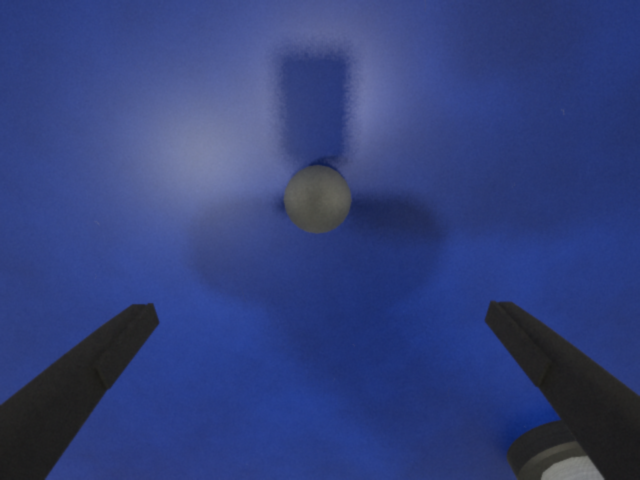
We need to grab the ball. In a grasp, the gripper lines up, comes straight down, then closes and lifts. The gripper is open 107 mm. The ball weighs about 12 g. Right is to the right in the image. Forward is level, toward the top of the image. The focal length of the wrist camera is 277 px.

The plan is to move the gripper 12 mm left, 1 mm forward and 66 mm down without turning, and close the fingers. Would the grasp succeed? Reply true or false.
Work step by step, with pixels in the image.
Open fingertips: (198, 231) and (397, 229)
Their height above the table: 15 mm
Way in: clear.
The fingers overlap it by 12 mm from their tips.
They only catch its edge, so the first finger pushes it aside.
Answer: false
